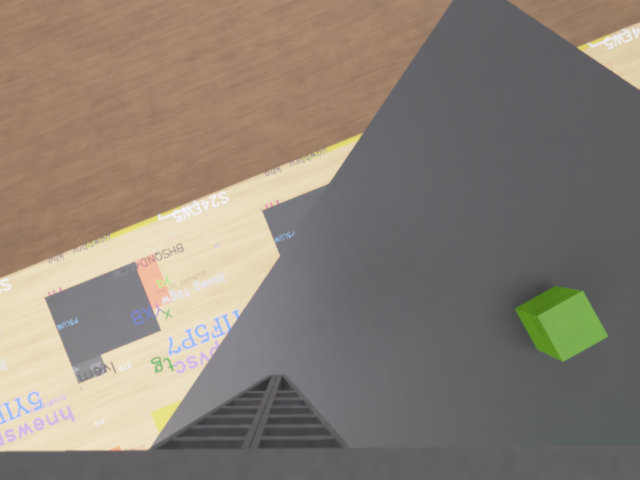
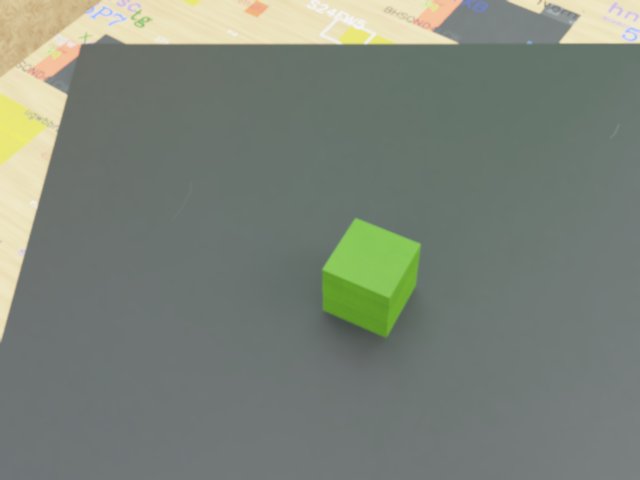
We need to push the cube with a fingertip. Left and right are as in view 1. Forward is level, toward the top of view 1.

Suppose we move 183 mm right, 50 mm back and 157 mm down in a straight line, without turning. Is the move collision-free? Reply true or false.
true
